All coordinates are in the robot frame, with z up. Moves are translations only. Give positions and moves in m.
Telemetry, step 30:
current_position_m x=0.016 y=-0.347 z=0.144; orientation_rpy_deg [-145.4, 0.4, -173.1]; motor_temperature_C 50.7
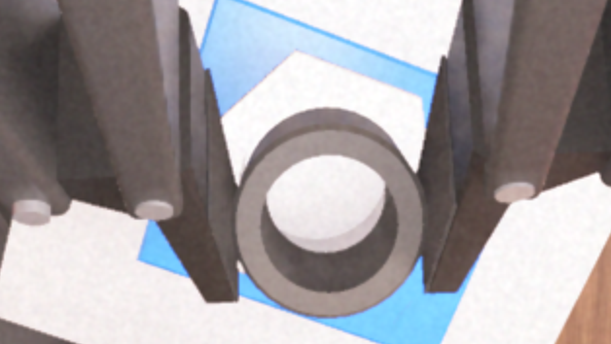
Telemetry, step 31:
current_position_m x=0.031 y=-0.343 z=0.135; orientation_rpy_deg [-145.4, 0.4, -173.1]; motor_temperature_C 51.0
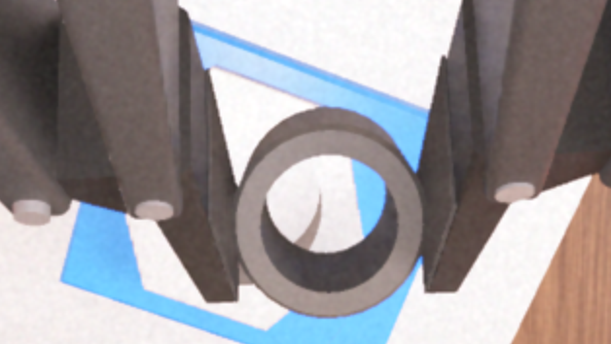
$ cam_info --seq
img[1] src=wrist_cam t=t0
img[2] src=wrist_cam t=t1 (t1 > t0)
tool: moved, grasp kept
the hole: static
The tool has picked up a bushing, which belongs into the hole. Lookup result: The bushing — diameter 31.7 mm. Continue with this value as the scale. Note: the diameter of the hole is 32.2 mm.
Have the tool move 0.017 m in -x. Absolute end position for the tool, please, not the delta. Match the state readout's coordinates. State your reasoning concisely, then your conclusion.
Now at x=0.031 y=-0.343 z=0.135
Move by x=-0.017 y=0.000 z=0.000
x: 0.031 - 0.017 = 0.014
y: -0.343 + 0.000 = -0.343
z: 0.135 + 0.000 = 0.135
Answer: x=0.014 y=-0.343 z=0.135
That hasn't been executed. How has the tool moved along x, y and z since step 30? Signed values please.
x=0.015 y=0.004 z=-0.009
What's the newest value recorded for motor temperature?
51.0 C
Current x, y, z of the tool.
x=0.031 y=-0.343 z=0.135
